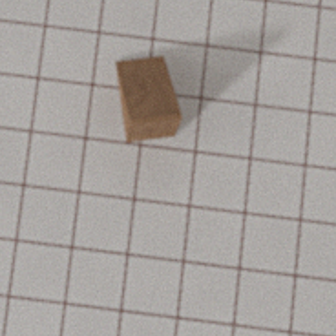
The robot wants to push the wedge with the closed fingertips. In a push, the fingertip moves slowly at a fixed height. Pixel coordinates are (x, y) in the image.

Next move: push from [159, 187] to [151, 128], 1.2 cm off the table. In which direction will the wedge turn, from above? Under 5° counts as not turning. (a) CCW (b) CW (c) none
c
